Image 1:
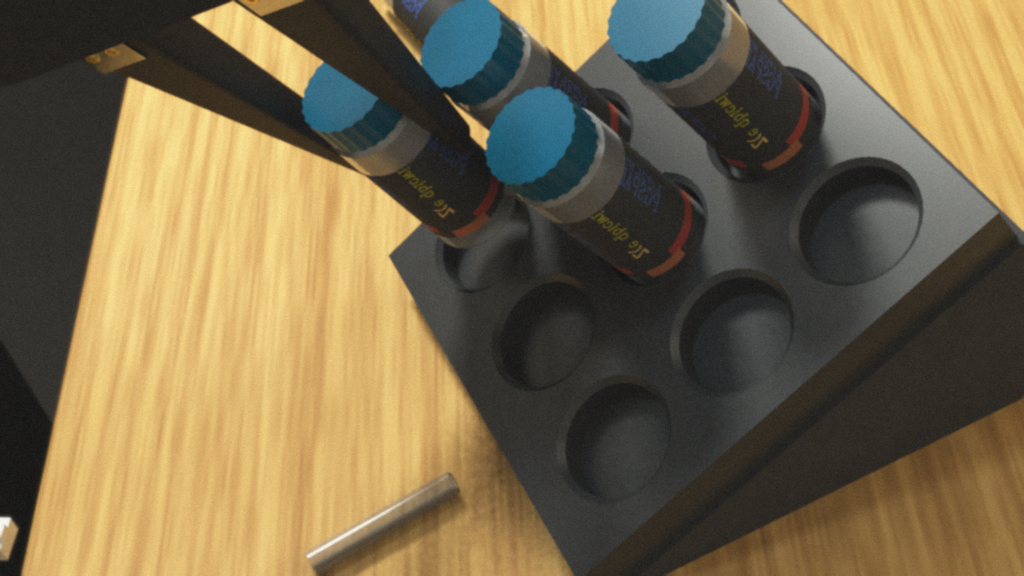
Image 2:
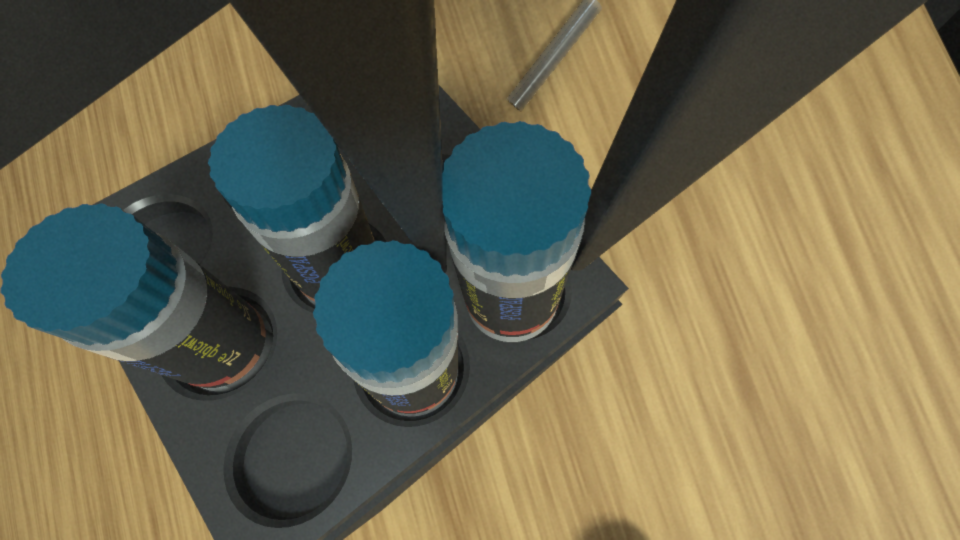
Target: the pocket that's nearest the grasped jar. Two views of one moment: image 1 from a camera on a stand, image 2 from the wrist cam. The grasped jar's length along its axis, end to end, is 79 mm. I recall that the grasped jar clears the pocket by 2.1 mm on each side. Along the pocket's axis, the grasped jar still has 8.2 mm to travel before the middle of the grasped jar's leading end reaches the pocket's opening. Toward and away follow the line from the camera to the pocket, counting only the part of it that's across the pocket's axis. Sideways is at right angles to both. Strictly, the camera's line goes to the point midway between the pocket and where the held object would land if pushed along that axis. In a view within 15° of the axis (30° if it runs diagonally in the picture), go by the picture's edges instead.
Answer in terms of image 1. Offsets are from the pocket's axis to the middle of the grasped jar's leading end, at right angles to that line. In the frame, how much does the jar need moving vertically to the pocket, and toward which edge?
7.8 mm, toward the bottom edge

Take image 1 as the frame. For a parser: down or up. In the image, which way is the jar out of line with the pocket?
up

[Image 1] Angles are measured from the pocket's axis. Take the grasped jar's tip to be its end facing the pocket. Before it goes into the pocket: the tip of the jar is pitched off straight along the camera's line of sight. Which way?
Away from the lens

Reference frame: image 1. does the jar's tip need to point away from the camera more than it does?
no

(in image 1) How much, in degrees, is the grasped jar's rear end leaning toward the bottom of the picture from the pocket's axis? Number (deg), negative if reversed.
-5

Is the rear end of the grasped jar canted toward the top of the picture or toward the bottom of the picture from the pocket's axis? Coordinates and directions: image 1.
Up
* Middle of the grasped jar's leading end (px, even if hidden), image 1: (477, 208)
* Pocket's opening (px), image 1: (481, 238)
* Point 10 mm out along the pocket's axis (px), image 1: (464, 227)
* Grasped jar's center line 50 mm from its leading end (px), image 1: (397, 136)
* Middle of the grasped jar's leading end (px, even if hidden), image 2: (511, 298)
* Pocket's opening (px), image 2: (517, 287)
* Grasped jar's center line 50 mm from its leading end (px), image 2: (512, 241)
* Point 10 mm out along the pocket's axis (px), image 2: (521, 277)
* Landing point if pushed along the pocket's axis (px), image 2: (509, 305)
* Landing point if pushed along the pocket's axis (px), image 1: (491, 217)

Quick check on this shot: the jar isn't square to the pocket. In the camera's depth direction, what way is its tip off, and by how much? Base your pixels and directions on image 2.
Away from the camera, 4°

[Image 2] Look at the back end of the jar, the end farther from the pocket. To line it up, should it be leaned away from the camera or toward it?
Away

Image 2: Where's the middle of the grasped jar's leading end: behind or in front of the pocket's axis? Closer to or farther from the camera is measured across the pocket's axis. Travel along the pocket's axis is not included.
In front

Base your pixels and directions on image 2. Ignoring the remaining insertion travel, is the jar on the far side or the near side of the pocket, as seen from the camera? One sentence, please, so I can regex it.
It is on the near side.
